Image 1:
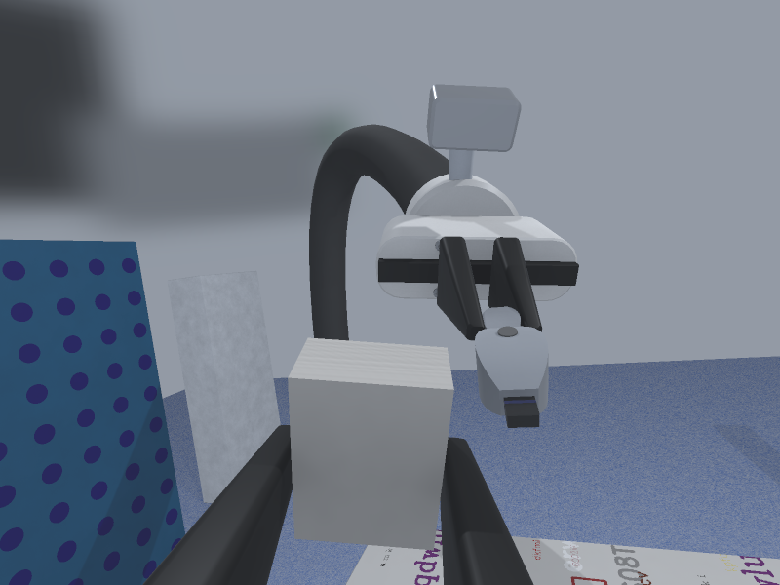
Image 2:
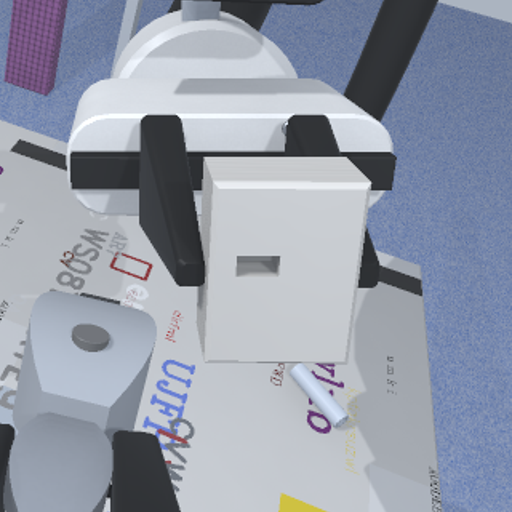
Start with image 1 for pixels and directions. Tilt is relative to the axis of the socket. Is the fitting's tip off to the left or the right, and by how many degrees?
The left, 5°
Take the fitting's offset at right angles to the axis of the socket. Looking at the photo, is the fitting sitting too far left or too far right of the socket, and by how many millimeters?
Too far right, 28 mm
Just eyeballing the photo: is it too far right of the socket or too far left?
It's too far right.
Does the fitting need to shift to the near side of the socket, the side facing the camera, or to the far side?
near
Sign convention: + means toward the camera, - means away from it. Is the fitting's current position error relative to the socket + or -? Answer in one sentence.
The error is -.
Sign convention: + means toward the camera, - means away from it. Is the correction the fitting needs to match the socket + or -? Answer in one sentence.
The correction is +.
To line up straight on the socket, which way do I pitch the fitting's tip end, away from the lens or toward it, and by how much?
Toward the lens, 4°
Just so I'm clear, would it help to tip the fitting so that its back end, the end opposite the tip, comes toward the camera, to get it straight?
No
